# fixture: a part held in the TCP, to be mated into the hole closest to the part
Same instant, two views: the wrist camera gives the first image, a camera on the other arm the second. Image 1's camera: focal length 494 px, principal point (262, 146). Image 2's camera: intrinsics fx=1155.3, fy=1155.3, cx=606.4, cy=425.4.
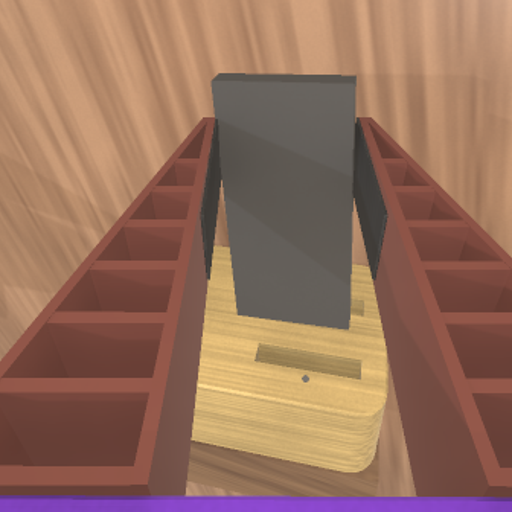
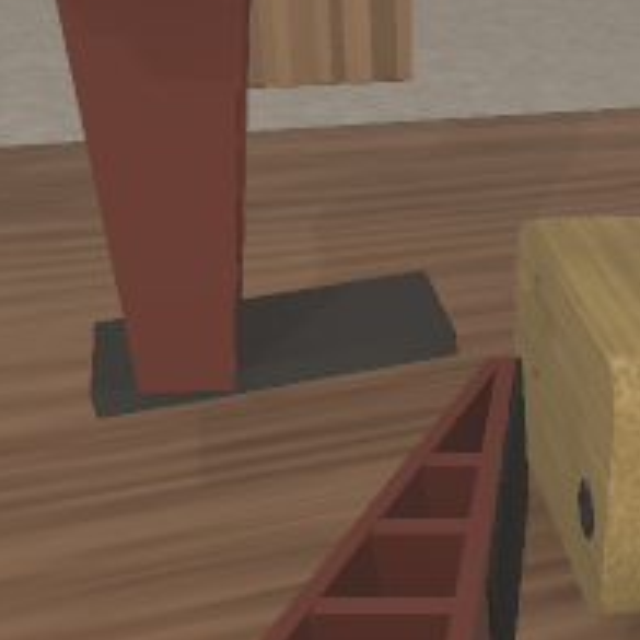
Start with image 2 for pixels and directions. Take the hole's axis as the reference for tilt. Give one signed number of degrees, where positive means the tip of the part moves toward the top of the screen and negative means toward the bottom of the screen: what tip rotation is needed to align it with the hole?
-7
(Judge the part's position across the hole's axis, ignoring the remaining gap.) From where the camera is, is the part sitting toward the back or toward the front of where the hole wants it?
front
